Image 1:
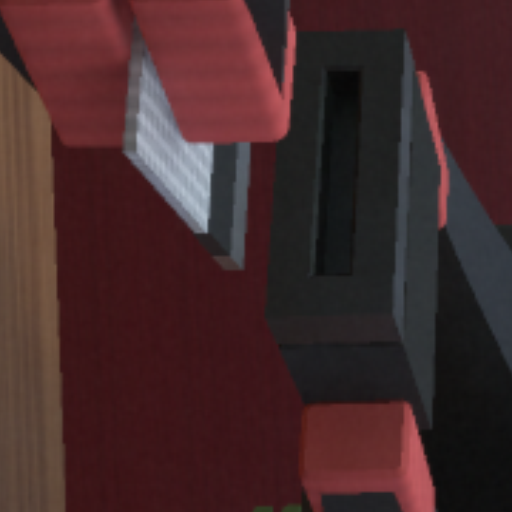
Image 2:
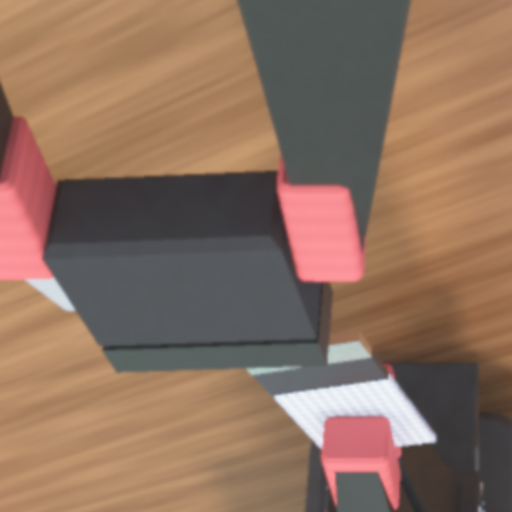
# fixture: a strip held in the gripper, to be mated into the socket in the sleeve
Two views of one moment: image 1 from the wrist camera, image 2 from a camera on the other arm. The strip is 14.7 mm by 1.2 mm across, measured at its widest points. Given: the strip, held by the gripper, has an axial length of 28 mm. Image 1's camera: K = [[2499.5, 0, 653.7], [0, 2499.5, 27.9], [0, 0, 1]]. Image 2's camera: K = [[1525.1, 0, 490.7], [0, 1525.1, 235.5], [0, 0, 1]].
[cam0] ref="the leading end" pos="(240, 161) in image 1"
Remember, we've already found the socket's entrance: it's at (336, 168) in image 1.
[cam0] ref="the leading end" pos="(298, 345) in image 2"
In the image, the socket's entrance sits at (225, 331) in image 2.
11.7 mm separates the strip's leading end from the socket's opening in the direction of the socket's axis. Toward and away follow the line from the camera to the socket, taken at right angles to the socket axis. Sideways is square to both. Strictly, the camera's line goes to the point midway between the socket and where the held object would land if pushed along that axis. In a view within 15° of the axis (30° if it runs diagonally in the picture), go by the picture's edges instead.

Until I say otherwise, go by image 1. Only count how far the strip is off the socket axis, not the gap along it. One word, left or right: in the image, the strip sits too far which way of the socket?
left
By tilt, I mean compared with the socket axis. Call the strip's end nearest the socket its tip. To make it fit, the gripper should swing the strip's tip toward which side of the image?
Left
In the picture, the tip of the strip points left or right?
right
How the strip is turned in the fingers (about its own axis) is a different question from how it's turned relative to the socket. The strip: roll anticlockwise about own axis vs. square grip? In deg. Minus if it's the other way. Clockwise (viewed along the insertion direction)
-1
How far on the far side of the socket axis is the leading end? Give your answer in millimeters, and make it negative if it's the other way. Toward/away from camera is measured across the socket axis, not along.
-3.1
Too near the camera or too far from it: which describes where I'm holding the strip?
Too near the camera.
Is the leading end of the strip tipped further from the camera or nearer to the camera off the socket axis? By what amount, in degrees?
10 degrees further
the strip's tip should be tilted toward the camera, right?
yes
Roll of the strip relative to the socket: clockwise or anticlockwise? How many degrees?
1 degree clockwise
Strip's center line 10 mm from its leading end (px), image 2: (329, 383)
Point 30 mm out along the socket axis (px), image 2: (284, 448)
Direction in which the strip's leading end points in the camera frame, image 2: [-0.27, -0.51, -0.82]
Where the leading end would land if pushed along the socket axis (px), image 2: (276, 294)
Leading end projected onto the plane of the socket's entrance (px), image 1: (271, 235)
